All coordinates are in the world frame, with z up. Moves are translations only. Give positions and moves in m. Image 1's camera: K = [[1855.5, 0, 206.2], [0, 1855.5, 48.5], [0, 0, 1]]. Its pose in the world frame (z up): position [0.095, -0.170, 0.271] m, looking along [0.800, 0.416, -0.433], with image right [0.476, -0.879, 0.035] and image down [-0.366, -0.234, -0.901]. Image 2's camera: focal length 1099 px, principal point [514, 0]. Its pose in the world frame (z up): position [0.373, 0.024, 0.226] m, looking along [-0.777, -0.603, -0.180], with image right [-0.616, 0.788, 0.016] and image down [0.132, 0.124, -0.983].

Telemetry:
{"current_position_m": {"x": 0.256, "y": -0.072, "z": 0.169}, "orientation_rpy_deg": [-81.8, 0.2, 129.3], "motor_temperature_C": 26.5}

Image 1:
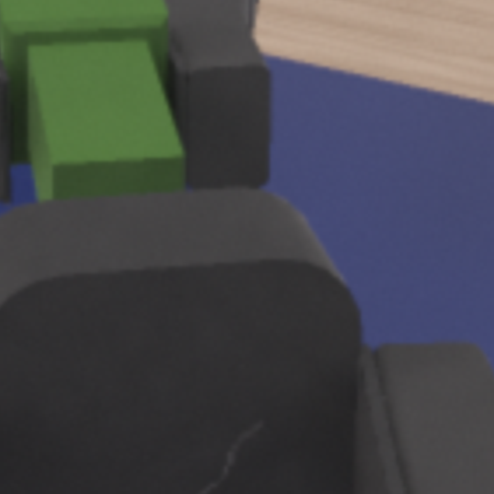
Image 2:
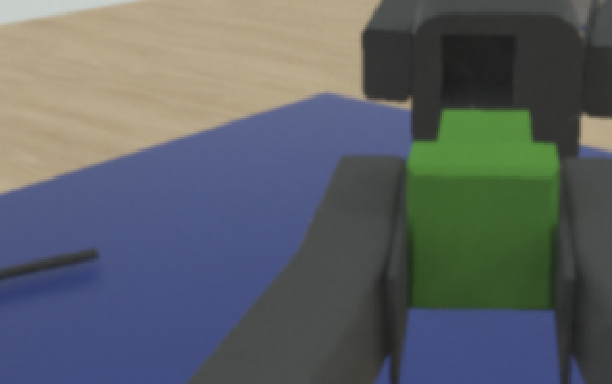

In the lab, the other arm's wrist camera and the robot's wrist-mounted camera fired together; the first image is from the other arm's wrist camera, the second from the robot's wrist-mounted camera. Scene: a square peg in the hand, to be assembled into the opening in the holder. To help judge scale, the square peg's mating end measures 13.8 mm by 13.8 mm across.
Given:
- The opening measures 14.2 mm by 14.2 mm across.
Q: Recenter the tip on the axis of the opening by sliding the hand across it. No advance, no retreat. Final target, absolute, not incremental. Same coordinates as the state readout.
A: {"x": 0.257, "y": -0.073, "z": 0.172}
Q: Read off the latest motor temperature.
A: 26.5 C
